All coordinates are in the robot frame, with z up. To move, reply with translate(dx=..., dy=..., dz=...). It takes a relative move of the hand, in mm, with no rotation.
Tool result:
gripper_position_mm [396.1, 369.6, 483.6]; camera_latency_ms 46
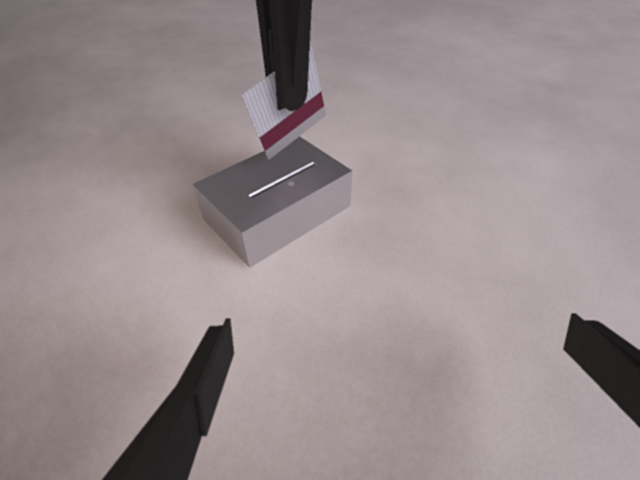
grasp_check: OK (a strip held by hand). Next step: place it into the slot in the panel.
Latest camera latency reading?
46 ms
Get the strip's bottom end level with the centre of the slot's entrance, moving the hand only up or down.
translate(dx=0.0, dy=0.0, dz=-9.2)
